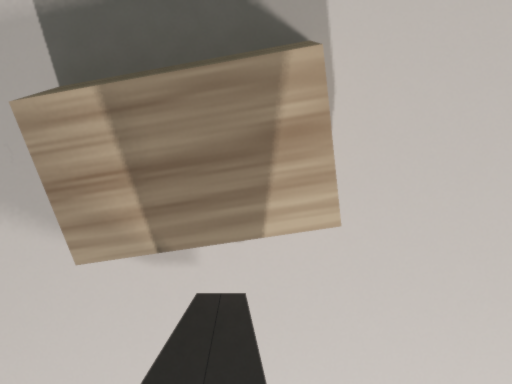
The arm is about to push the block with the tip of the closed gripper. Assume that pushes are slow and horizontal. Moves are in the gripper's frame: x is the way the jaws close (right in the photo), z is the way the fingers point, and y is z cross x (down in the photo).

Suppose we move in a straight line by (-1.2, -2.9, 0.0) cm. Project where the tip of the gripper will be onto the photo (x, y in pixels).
(163, 201)

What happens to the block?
It slides, and turns clockwise by about 15° (seen from above).
